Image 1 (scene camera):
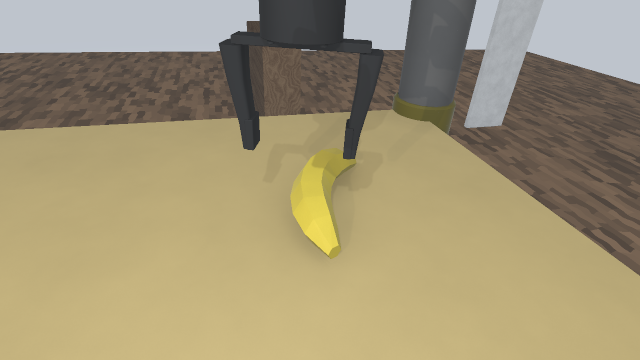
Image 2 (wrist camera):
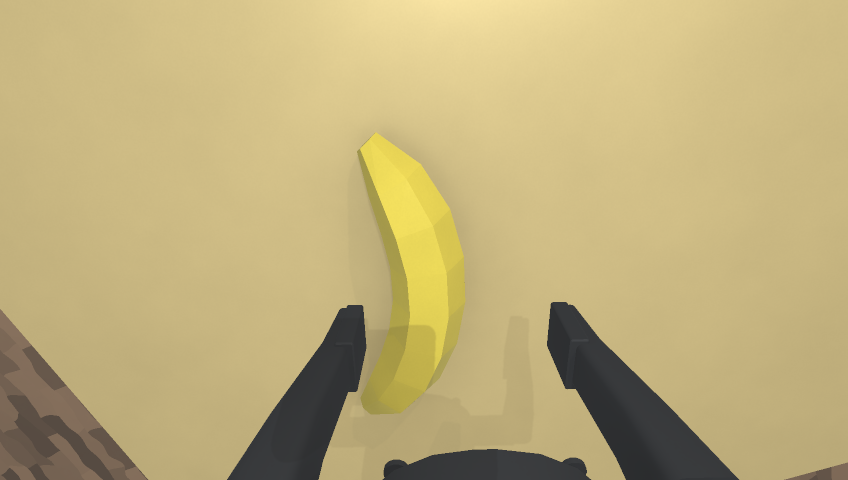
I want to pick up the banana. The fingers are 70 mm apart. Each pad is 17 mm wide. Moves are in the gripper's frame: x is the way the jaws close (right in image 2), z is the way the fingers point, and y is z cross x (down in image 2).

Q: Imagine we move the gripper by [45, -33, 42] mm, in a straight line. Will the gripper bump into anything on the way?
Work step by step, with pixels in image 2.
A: Path of the gripper's tip: [456, 325] to [552, 208]
Height above the table: 53 mm to 11 mm
After 40 mm, a finger hits the banana at [429, 276].
Answer: Yes

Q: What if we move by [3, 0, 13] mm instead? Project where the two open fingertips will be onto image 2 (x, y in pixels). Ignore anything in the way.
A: [376, 309] and [548, 307]

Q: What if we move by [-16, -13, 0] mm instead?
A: [319, 297] and [507, 295]
